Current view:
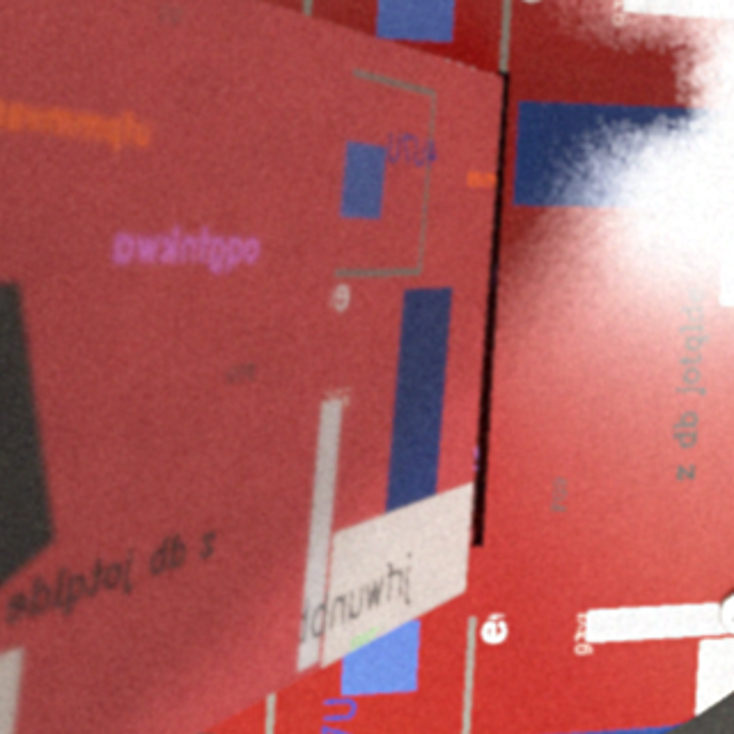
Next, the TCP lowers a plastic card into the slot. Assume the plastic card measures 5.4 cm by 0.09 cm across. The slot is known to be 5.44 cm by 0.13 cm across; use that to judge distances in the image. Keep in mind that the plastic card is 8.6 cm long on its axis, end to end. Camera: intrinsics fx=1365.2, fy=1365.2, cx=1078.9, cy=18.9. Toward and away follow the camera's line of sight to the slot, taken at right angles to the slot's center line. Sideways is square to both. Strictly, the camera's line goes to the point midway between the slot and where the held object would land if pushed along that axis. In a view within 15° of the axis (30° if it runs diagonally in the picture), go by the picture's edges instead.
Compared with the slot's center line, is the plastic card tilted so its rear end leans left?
Yes
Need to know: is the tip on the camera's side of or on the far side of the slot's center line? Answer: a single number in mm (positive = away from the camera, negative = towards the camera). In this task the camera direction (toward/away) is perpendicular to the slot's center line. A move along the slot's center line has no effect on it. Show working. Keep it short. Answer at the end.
Tip at (481, 325), slot at (490, 310)
Gap along the axis ≈ 7.3 mm
Pushed straight in, it lands at (491, 309)
Its miss has a component of 1.1 px towards the camera
Scale that way ≈ 9.14 px/mm
Offset = 1.1 / 9.14 = 0.1 mm
So: -0.1
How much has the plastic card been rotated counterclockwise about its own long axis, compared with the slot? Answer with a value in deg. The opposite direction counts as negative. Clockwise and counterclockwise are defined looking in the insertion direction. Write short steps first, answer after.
Across its tip, its midline runs from (462, 576) to (498, 90)
Matched to the slot, that would run from (452, 575) to (507, 90)
So it's rolled about 2° counterclockwise
So: 2
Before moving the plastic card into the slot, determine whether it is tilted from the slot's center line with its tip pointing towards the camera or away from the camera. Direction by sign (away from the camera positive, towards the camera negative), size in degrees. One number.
3
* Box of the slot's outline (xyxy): [471, 79, 510, 538]
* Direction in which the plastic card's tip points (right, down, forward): [0.00, 0.17, 0.98]
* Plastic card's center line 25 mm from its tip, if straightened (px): (437, 397)
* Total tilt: 20 degrees
